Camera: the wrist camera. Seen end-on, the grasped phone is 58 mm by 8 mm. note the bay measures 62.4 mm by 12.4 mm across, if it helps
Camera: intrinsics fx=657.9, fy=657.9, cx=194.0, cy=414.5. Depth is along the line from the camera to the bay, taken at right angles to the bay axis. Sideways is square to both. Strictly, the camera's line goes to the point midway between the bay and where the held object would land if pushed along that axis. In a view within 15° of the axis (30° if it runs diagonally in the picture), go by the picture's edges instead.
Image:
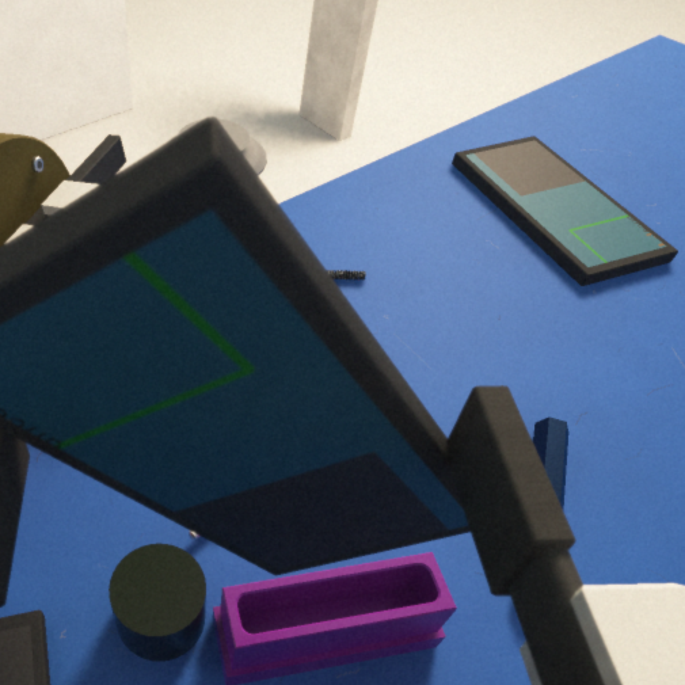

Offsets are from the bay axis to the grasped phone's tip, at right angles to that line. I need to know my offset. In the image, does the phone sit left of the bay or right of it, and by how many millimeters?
Right of it, 2.0 mm

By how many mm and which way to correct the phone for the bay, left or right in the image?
2.0 mm left

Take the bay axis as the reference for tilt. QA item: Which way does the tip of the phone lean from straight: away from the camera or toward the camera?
The tip leans 23.8° away from the camera.

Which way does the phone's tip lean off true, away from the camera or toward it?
Away

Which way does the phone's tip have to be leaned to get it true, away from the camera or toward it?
Toward

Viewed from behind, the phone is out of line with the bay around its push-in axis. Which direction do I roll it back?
Counterclockwise

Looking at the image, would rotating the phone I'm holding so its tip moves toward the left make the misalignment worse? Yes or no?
No

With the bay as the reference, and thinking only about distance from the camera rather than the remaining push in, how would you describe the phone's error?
Closer to the camera than the target

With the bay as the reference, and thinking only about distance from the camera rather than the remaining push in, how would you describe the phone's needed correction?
Further from the camera
